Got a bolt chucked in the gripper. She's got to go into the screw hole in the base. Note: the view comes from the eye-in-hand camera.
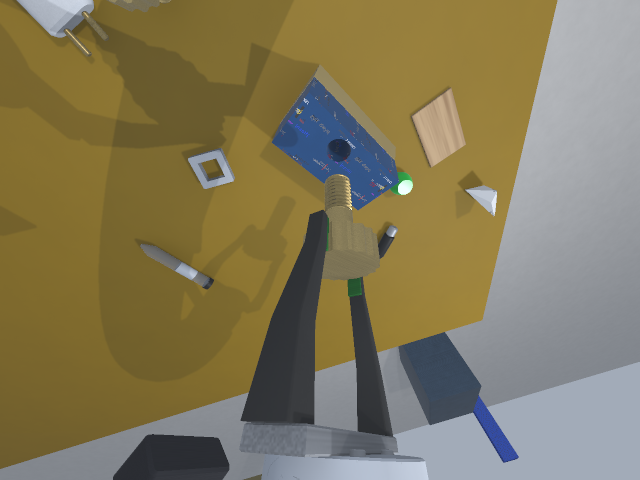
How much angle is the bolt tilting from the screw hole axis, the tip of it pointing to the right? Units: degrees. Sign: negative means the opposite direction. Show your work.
Tip at (337, 182)
50 mm back along its center line: (339, 239)
If it were straight, that would be at (334, 231)
The difference has a component of 6.0 px to the right
At about 1.56 px/mm, that's 6.0 / 1.56 = 3.8 mm
Its tail end leans asin(3.8 / 50) = 4° that way, so its tip points to the left
So: -4
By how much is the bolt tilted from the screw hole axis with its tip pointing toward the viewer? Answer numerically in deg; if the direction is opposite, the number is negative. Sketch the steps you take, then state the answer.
If it were straight, the bolt would be seen about 36° from end-on
It's seen about 46° from end-on
Its tail end leans 46 - 36 = 10° away from the viewer, so its tip points toward the viewer
So: 10
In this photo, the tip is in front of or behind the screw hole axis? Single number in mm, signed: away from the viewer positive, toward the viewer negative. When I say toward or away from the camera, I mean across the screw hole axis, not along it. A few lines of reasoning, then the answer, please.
Tip at (337, 182), screw hole at (338, 150)
Gap along the axis ≈ 43.4 mm
Pushed straight in, it lands at (339, 153)
Its miss has a component of 2.4 px away from the viewer
Scale that way ≈ 1.06 px/mm
Offset = 2.4 / 1.06 = 2.3 mm
So: 2.3
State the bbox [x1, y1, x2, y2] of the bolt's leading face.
[325, 174, 349, 190]
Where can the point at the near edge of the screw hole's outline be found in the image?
(339, 138)
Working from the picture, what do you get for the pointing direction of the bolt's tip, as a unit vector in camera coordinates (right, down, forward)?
[0.01, -0.87, 0.50]
